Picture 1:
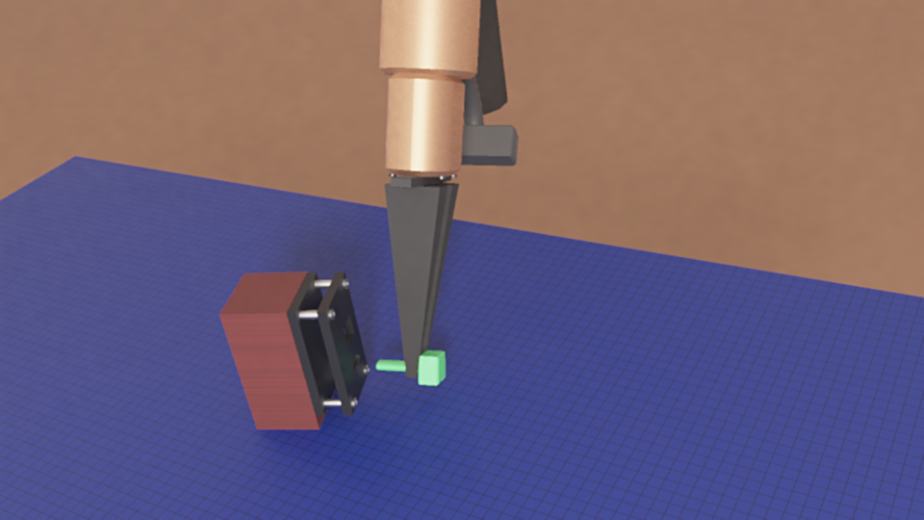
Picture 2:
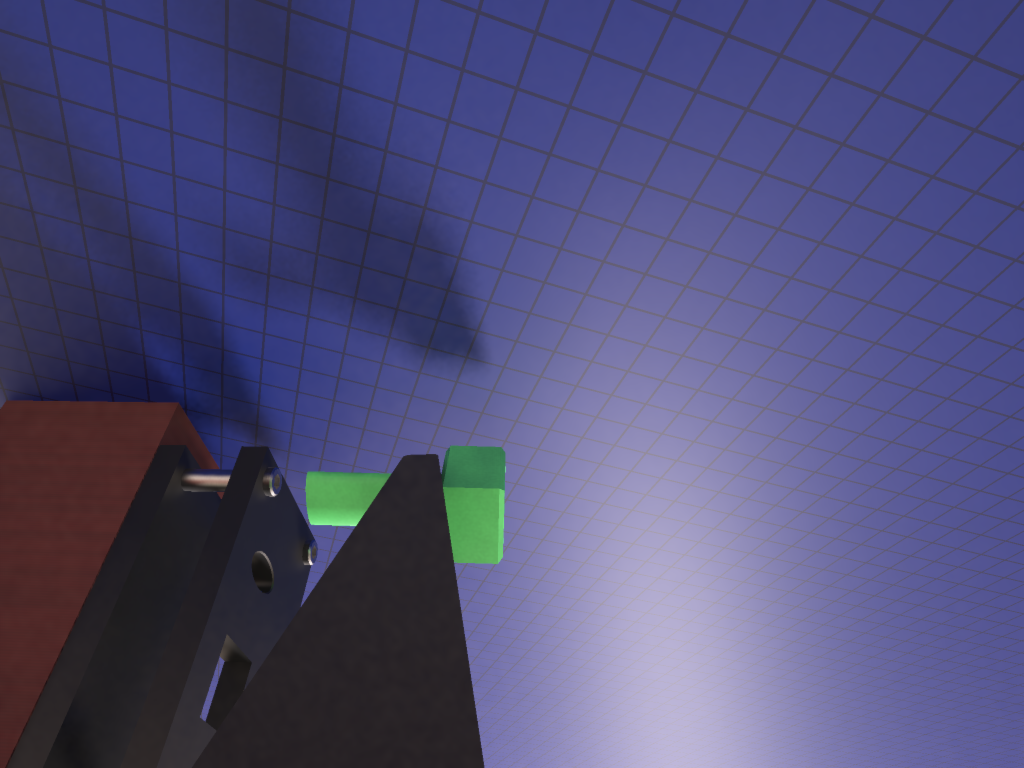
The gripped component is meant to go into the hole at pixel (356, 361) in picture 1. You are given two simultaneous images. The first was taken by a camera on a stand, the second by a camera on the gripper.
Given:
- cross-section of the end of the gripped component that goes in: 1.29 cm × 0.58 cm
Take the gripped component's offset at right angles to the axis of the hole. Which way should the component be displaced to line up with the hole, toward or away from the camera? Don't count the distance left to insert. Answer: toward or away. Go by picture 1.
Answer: toward
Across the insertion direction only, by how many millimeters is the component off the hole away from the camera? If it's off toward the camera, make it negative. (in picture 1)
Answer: +16.5 mm
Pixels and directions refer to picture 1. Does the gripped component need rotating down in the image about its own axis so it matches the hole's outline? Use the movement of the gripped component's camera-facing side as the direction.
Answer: Yes
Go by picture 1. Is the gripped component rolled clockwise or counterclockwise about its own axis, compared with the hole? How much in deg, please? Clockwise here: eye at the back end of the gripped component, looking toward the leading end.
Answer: 26.3° clockwise
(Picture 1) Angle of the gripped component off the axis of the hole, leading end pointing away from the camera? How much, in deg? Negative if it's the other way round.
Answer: 1.5
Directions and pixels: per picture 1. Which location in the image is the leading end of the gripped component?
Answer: (379, 364)
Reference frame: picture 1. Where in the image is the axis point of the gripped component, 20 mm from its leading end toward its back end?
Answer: (409, 366)
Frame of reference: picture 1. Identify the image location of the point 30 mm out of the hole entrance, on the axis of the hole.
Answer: (401, 361)
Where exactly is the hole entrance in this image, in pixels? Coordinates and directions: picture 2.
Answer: (263, 572)
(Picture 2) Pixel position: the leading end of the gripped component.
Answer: (310, 498)
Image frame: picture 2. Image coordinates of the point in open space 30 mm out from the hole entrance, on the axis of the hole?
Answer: (399, 577)
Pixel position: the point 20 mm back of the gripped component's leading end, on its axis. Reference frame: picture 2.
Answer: (402, 500)
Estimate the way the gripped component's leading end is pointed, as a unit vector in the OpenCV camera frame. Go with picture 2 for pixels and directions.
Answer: [-1.00, -0.03, 0.01]
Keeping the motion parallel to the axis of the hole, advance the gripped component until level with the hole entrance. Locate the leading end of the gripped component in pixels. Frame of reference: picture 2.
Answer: (262, 497)
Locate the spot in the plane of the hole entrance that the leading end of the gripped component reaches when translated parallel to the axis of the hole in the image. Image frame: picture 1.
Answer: (364, 364)
